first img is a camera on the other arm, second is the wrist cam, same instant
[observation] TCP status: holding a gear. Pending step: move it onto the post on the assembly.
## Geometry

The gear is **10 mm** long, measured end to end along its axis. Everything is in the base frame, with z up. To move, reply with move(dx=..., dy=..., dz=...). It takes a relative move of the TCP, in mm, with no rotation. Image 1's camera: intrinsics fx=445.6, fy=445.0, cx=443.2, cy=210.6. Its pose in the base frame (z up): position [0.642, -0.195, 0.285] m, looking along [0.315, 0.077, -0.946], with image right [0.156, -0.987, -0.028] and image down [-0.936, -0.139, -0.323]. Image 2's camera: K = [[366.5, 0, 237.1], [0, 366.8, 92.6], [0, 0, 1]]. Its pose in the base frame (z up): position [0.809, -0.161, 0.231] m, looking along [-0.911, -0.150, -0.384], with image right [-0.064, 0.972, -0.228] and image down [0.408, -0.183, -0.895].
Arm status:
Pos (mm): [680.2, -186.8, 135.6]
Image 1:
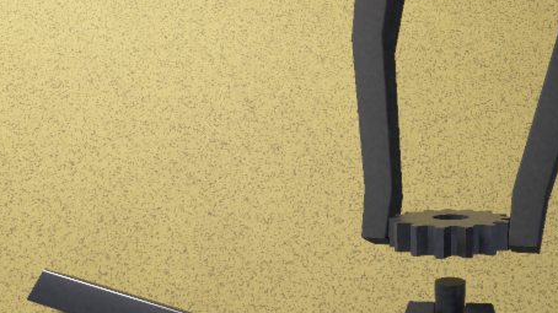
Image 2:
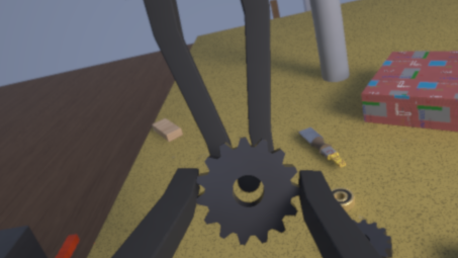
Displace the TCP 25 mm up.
move(dx=0.0, dy=0.0, dz=25.0)
